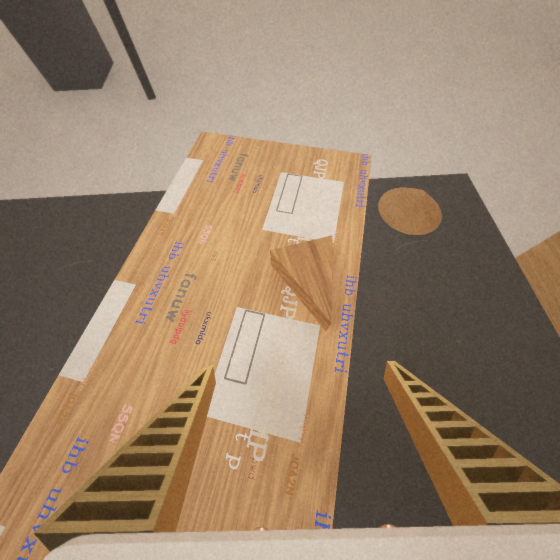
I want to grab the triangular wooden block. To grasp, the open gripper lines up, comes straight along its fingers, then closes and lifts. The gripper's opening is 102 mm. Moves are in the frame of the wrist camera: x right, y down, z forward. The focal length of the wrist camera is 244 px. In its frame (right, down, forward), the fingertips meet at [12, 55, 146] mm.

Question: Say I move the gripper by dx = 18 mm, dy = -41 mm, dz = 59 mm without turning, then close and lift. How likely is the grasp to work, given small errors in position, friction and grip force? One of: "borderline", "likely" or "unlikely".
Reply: borderline
